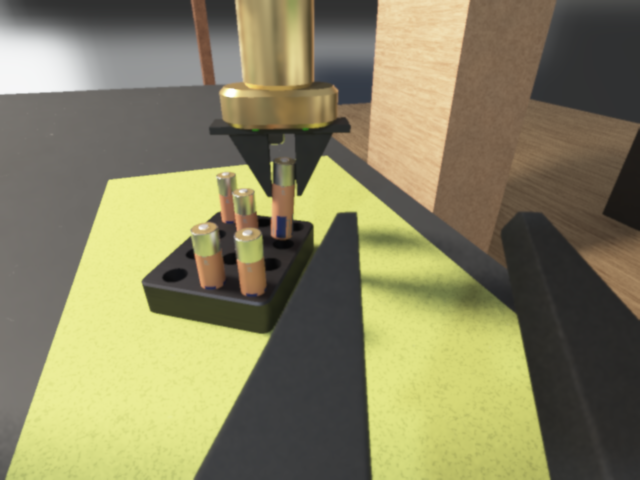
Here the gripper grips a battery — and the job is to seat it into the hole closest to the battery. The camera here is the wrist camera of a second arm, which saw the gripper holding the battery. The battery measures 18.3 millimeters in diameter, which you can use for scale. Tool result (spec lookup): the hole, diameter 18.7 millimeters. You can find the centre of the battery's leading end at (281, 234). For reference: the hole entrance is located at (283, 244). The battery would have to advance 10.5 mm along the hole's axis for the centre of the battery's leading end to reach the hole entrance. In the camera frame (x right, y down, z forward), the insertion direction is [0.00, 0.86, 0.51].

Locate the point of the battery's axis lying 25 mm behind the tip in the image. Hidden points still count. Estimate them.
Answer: (282, 207)
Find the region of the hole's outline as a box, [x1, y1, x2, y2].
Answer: [272, 238, 294, 249]
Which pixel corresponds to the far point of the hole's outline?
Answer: (282, 238)
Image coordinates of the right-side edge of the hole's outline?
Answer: (294, 243)
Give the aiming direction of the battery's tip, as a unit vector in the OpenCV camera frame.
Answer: [-0.09, 0.86, 0.50]
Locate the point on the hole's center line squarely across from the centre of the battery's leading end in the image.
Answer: (282, 233)
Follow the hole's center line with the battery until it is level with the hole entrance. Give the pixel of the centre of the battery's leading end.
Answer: (282, 244)
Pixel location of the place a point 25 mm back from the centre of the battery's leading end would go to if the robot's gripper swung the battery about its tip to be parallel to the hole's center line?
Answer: (280, 207)
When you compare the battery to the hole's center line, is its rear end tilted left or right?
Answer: right
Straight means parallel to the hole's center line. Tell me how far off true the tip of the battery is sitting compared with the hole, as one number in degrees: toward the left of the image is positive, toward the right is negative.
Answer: 4.9°
